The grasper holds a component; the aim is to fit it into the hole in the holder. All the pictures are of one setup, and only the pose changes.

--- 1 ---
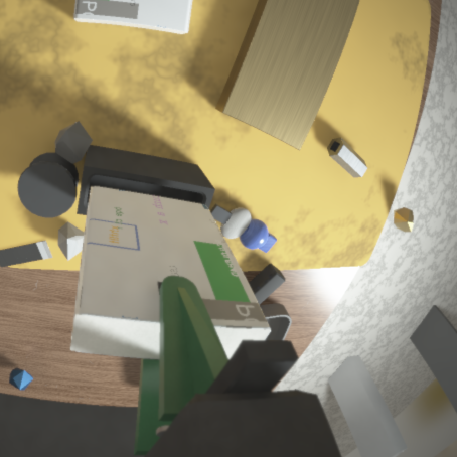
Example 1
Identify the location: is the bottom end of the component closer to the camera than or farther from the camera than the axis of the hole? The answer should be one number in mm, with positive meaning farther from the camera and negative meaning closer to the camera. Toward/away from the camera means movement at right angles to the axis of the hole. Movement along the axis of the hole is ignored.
0.1
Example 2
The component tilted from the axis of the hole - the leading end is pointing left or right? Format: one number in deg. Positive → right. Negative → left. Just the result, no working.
0
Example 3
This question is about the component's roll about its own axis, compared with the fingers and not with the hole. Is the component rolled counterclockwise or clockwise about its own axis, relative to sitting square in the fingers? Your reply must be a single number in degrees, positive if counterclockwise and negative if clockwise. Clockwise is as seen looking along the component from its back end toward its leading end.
0
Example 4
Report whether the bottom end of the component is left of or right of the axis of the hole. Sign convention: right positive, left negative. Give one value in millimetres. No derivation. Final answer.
-0.1
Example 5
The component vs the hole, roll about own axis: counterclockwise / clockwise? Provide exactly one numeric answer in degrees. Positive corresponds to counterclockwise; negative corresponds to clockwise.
0
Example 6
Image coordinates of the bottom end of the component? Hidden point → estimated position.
[148, 210]

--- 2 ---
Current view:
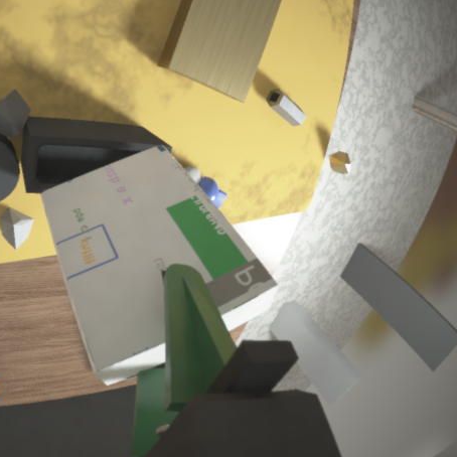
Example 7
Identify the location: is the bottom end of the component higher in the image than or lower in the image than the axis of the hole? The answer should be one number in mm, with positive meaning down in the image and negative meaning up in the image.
3.8
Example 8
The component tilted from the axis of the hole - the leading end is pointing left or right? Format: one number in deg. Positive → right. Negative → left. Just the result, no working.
-1
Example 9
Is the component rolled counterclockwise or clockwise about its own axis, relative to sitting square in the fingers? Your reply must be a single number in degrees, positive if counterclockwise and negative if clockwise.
28
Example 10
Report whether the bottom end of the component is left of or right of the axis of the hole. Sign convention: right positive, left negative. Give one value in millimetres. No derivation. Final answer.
-0.3
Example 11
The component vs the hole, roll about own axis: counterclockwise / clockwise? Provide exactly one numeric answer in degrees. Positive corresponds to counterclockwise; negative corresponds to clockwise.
28
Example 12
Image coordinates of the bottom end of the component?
[107, 181]

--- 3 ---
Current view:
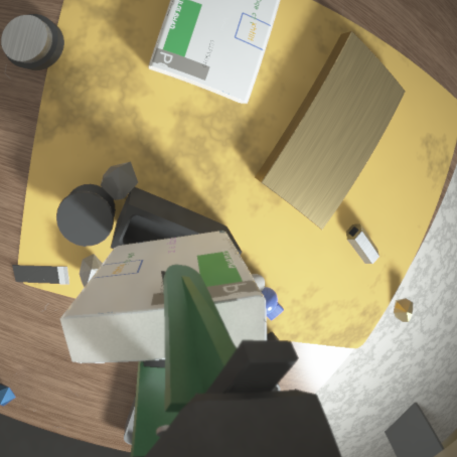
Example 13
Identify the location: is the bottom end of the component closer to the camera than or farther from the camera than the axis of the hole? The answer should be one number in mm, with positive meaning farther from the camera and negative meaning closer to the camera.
-4.4
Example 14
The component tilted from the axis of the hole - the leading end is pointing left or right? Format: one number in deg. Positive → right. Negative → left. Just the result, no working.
4
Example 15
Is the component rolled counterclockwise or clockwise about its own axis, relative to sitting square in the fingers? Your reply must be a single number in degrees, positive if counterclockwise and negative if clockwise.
25
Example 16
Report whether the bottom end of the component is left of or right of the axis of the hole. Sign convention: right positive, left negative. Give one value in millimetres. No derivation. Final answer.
-4.5
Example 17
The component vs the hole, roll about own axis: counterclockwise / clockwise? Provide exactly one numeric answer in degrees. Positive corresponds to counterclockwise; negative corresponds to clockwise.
34
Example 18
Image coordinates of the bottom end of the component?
[172, 254]

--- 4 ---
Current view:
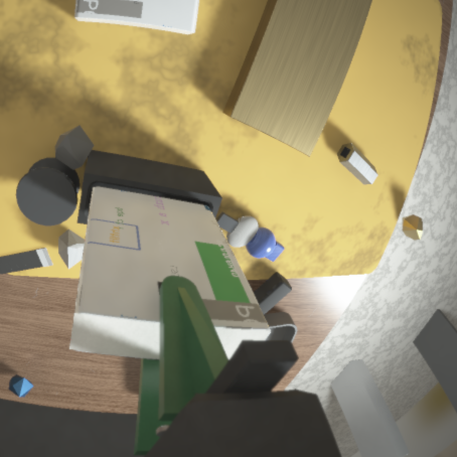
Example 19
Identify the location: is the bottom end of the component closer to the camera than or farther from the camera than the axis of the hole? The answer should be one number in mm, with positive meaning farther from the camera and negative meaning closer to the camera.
0.0
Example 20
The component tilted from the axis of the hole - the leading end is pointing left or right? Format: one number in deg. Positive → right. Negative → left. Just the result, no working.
0
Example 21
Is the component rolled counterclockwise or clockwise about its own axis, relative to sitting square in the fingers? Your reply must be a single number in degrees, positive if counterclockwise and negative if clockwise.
0
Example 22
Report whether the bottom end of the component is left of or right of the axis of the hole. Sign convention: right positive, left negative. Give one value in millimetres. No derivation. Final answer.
0.0
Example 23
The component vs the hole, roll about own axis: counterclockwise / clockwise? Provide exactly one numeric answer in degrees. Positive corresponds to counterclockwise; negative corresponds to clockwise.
0
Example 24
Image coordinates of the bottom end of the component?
[150, 211]

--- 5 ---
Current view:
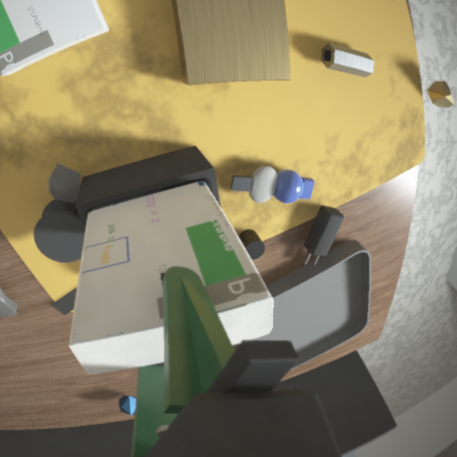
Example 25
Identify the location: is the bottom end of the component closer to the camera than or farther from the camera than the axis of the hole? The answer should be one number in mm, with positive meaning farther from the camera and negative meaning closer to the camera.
-0.5
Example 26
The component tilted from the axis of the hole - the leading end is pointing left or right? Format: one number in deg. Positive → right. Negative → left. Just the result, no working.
0
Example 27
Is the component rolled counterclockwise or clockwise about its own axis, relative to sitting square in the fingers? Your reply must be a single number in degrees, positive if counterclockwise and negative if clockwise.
28
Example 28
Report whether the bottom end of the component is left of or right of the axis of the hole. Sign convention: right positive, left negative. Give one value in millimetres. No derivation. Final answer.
-0.6
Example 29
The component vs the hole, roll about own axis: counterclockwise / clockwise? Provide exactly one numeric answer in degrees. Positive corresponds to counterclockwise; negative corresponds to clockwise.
0
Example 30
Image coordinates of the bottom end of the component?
[150, 210]

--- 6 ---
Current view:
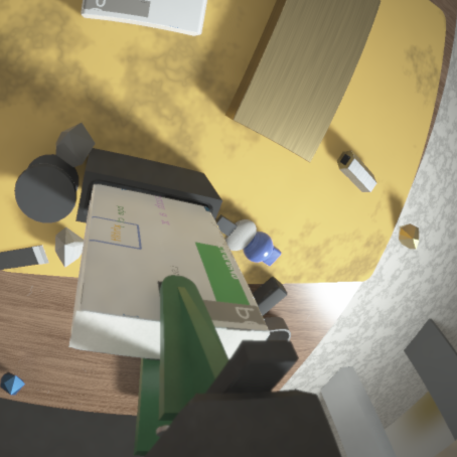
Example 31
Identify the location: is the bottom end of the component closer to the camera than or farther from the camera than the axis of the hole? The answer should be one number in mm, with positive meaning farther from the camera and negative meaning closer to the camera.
0.0
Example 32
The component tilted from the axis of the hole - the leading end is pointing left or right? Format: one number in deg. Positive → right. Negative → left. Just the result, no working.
0
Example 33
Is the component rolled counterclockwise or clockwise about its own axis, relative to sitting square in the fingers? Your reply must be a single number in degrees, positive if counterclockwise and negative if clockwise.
-2
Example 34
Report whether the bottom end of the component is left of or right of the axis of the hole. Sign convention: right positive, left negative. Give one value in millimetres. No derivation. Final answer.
0.1
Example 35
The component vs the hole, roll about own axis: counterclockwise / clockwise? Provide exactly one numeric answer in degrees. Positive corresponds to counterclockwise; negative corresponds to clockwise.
0
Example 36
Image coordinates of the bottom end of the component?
[149, 210]

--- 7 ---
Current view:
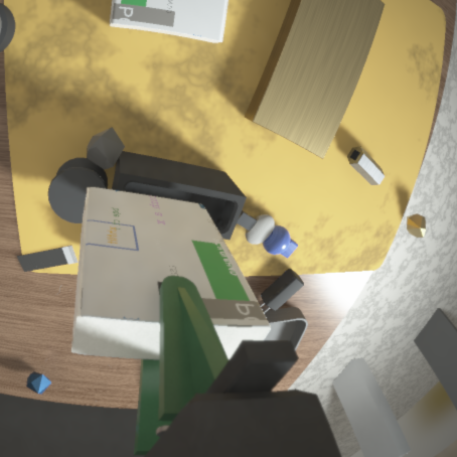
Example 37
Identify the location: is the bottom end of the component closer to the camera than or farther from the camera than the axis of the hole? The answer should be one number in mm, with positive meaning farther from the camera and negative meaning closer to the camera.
-12.4
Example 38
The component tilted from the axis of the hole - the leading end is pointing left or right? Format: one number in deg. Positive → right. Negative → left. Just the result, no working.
-2
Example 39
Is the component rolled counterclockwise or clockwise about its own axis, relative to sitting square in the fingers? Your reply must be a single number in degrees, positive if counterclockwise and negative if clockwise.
0
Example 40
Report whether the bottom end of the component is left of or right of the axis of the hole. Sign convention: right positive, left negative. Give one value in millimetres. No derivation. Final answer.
-23.8
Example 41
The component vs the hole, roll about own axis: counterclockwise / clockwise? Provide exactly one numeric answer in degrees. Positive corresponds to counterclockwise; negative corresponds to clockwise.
0
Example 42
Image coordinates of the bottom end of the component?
[144, 210]

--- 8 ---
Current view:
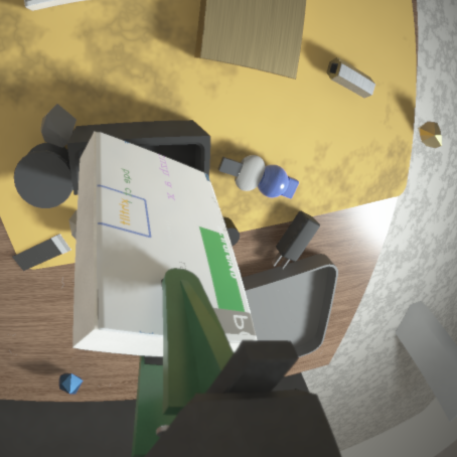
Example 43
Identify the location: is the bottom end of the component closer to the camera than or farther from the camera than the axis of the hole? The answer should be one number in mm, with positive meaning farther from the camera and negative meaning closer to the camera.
-4.0
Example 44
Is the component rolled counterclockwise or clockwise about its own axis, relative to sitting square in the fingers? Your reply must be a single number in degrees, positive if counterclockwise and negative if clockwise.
-14
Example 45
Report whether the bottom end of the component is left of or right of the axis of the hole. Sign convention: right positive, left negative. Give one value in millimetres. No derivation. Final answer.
4.1
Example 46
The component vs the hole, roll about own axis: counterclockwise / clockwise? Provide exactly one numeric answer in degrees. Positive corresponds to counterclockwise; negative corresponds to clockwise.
-29
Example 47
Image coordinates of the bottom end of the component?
[148, 167]
